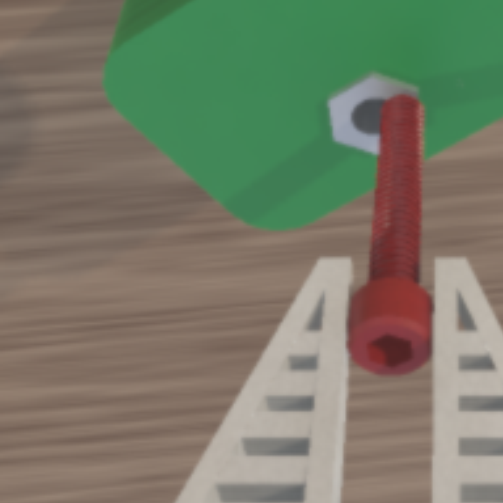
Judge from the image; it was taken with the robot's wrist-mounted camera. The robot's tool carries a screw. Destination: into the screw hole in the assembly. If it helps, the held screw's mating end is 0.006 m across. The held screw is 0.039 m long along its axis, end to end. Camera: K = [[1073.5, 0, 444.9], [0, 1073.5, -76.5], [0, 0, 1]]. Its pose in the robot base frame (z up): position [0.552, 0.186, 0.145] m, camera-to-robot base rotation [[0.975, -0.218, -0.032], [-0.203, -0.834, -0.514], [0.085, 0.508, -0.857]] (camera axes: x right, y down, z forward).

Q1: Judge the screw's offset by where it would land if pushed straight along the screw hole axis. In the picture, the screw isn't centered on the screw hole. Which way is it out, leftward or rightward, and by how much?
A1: Rightward, 3.8 mm
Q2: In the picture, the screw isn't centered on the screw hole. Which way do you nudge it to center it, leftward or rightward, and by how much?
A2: Leftward, 3.8 mm
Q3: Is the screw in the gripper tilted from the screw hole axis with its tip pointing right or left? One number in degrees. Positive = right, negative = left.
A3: 5
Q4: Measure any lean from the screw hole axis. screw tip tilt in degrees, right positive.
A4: 5
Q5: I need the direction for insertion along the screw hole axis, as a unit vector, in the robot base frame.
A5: [0.00, 0.00, -1.00]
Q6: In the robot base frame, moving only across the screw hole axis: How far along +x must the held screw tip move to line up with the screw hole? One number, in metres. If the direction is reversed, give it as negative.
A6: -0.0041
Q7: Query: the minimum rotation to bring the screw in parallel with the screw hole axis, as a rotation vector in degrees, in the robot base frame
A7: [2, 5, 0]
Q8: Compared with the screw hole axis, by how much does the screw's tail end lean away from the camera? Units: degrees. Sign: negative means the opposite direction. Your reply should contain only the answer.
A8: -1
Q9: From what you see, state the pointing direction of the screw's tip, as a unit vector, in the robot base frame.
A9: [0.08, -0.04, -1.00]
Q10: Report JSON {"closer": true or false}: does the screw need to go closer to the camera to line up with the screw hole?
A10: {"closer": false}
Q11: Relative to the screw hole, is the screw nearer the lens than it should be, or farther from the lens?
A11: Nearer
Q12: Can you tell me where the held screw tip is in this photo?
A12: (402, 110)
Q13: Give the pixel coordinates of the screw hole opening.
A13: (375, 116)
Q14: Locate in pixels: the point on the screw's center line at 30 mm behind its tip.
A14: (393, 282)
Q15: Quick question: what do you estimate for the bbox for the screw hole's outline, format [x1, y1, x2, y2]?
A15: [351, 97, 399, 135]
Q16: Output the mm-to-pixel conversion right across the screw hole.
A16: 7.2
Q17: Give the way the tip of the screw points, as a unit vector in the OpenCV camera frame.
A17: [0.00, -0.49, 0.87]
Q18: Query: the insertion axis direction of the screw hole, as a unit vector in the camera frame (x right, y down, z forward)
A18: [-0.08, -0.51, 0.86]
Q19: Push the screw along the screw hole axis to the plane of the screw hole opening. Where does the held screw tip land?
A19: (402, 104)
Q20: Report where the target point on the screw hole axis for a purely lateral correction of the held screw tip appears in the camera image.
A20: (375, 123)
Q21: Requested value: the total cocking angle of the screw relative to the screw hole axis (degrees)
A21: 5 degrees
